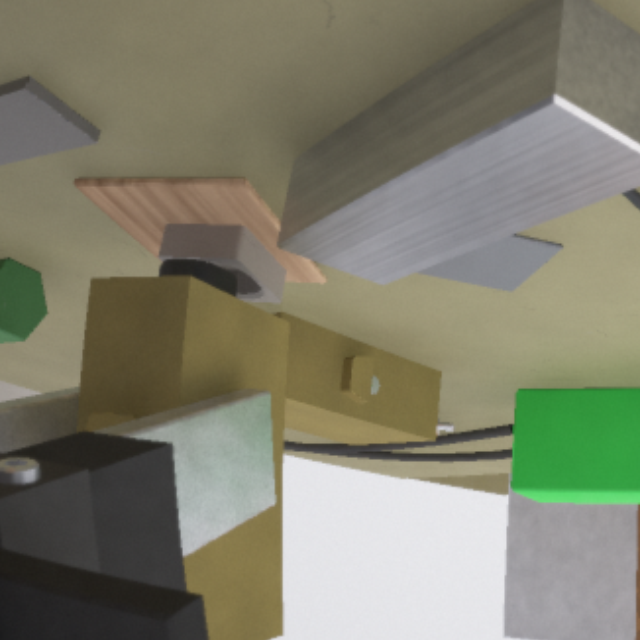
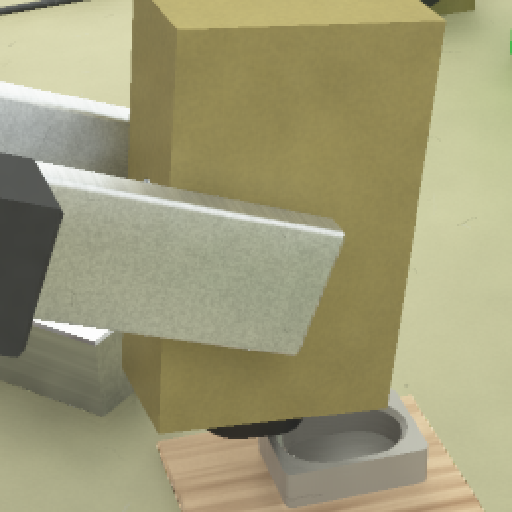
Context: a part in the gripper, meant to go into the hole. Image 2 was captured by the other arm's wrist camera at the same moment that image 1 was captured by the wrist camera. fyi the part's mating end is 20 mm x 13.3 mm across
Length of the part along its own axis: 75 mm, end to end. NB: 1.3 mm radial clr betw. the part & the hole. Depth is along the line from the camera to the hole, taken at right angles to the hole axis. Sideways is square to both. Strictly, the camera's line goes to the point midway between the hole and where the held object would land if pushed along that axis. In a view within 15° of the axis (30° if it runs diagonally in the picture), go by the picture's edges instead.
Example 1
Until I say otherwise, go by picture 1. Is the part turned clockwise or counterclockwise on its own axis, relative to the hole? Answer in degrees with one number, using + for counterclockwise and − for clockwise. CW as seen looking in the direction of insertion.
4
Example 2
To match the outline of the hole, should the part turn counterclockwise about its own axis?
no
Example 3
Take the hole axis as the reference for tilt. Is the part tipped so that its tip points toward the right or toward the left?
Its tip points toward the left.
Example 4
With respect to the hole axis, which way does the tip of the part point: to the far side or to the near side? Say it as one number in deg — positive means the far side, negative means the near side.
-5
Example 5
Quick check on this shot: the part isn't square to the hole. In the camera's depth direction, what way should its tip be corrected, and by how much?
Away from the camera, 5°
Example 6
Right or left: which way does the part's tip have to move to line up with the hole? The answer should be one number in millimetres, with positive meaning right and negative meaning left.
5.2
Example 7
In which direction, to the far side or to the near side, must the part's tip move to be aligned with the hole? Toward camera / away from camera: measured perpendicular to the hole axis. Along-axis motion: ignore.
far side
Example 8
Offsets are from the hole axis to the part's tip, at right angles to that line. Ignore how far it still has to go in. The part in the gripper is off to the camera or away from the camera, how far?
To the camera, 16.0 mm.
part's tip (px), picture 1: [199, 270]
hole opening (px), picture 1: [221, 280]
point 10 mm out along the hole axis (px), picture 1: [213, 323]
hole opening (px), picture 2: [341, 430]
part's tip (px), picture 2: [250, 419]
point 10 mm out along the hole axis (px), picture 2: [341, 385]
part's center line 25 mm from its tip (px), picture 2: [261, 295]
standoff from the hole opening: 3.9 mm
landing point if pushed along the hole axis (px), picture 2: [251, 436]
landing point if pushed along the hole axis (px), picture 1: [203, 252]
